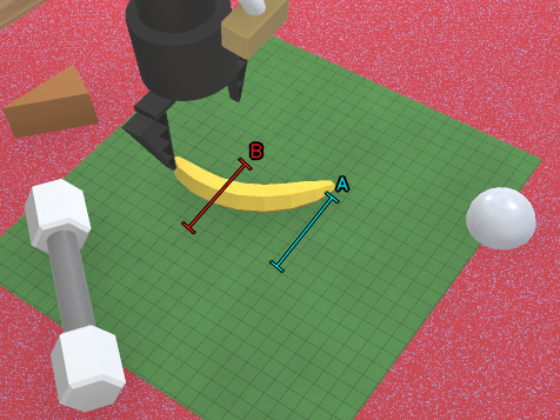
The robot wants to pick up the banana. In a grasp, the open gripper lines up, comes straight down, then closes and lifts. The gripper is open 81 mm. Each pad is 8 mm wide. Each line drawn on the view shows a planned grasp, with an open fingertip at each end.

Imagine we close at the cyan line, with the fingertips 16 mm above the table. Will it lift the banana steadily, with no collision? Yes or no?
No
